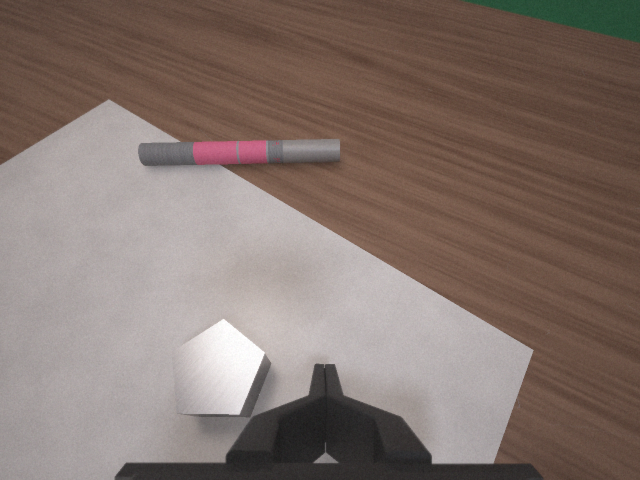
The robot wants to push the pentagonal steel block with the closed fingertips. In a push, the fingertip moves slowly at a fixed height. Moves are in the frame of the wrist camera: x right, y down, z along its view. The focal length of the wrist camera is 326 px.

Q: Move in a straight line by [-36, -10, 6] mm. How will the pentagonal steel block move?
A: It slides, and turns counterclockwise by about 15° (seen from above).
